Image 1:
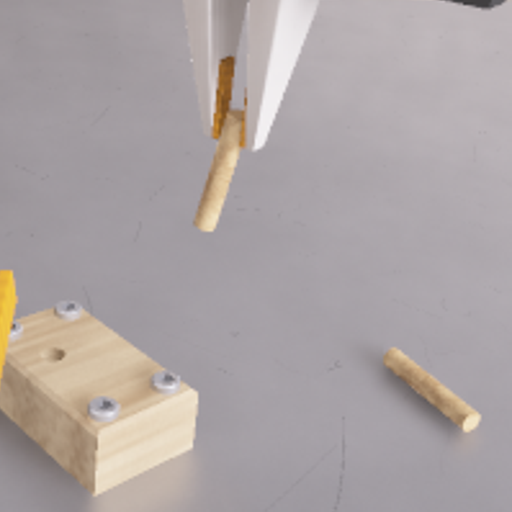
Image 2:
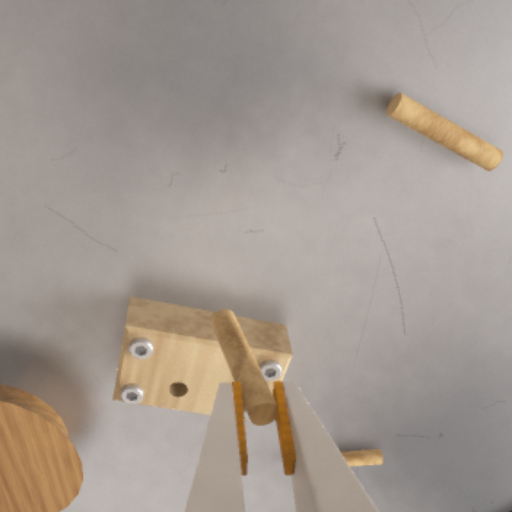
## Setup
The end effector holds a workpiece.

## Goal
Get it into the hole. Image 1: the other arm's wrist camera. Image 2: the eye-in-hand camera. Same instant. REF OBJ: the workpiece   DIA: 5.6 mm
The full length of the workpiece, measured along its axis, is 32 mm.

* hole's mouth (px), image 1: (52, 354)
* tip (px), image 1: (204, 224)
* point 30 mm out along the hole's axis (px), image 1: (56, 240)
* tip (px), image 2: (222, 319)
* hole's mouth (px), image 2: (178, 389)
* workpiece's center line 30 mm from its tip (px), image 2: (261, 408)
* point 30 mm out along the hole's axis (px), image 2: (175, 465)
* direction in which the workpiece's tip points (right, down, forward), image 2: [-0.22, -0.59, 0.78]
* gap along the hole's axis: 24.1 mm
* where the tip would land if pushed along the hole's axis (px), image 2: (219, 267)
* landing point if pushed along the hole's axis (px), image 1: (195, 307)
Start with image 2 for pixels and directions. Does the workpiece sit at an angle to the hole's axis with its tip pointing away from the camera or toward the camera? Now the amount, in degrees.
away, 0.3 degrees
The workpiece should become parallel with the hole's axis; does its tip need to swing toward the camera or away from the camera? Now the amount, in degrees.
toward, 0.3 degrees
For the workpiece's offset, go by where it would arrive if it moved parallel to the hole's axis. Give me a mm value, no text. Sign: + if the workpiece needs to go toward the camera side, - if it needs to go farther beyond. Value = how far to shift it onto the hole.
-41.7
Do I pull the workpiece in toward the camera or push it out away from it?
Push it out away from the camera, 41.7 mm.
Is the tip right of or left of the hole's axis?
right
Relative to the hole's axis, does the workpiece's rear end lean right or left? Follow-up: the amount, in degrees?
right, 11.6 degrees
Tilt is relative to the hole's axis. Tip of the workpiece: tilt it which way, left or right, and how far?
11.6° to the right
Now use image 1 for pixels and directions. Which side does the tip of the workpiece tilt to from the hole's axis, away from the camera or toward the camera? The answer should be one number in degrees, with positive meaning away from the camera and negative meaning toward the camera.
+6.8
